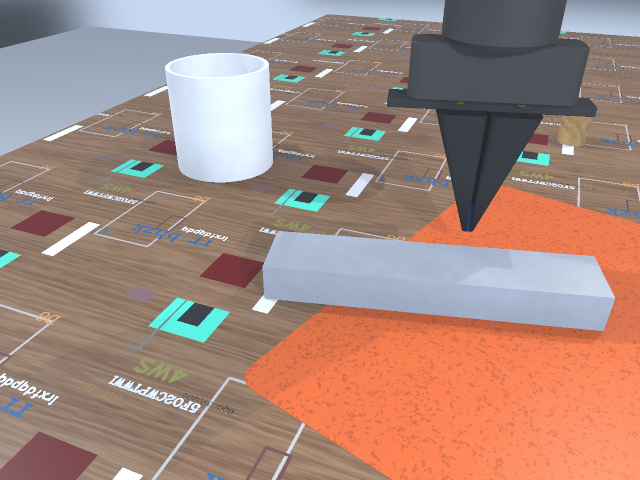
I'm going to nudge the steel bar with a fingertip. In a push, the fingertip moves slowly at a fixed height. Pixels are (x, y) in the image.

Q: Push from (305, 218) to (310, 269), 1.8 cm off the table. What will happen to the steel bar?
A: It slides, and turns counterclockwise by about 15° (seen from above).
